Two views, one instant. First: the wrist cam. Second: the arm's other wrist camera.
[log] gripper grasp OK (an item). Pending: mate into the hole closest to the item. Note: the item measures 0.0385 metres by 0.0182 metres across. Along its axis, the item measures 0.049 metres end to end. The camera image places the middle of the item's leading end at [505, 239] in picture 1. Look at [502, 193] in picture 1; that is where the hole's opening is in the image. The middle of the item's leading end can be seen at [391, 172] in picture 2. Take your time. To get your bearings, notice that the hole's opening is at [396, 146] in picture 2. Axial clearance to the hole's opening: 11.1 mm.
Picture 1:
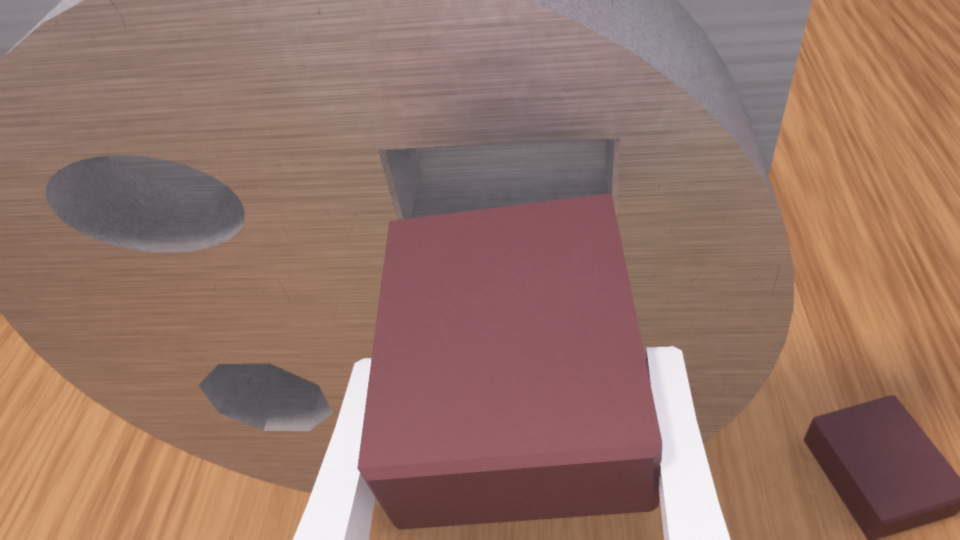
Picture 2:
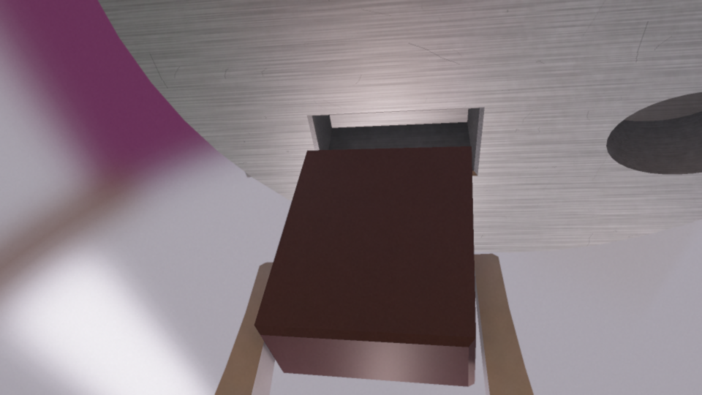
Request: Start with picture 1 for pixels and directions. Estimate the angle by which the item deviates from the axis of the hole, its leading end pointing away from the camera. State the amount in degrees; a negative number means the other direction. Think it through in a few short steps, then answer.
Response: Leading end at [505, 239]
30 mm back along its center line: [510, 378]
If it were straight, that would be at [496, 378]
The difference has a component of 0.9 px closer to the camera
At about 3.68 px/mm, that's 0.9 / 3.68 = 0.2 mm
Its tail end leans asin(0.2 / 30) = 0° that way
Answer: 0
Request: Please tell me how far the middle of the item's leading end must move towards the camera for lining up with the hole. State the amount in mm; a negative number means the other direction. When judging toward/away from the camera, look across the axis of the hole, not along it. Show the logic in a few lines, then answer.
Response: Picture 1: leading end at [505, 239], hole at [502, 193]
Picture 2: leading end at [391, 172], hole at [396, 146]
Let g be the gap along the axis, d the offset away from picture 1's camera, and s the offset to the right in picture 1
s ≈ 1.2 mm
In picture 1 it looks 8.3 mm out along the axis: 0.66 g + 0.75 d - 0.01 s = 8.3
In picture 2 it looks 6.4 mm out along the axis: 0.67 g - 0.74 d - 0.06 s = 6.4
Solving: g = 11.1 mm, d = 1.3 mm
Answer: 1.3
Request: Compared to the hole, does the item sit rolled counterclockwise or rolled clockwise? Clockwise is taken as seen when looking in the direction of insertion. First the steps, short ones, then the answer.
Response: Across its leading end, its midline runs from [408, 251] to [605, 227]
Matched to the hole, that would run from [407, 247] to [605, 231]
So it's rolled about 3° counterclockwise
Answer: counterclockwise
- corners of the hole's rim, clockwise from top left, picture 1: [384, 153], [614, 142], [611, 230], [406, 236]
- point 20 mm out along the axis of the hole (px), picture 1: [496, 270]
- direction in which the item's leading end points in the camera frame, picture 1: [-0.01, -0.73, 0.68]
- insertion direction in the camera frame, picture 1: [0.07, -0.73, 0.68]
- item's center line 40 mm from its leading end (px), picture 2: [372, 318]
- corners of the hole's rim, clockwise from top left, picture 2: [311, 118], [480, 110], [474, 173], [324, 177]
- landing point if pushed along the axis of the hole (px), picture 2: [391, 142]
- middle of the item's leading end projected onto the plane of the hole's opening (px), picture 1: [508, 199]
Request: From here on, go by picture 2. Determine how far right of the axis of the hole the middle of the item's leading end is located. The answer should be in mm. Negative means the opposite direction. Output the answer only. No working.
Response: -1.1
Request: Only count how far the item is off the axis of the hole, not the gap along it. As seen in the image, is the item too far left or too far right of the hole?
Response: Too far left
